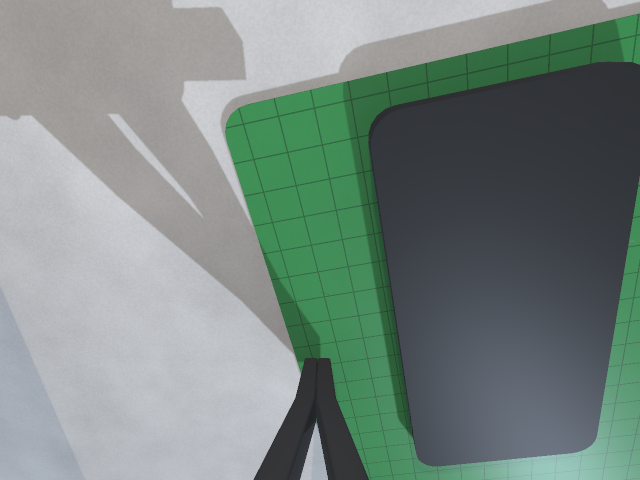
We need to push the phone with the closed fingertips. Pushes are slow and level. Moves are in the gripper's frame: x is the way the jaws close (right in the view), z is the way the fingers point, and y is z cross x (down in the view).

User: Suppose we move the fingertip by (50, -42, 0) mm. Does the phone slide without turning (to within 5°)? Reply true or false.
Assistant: false
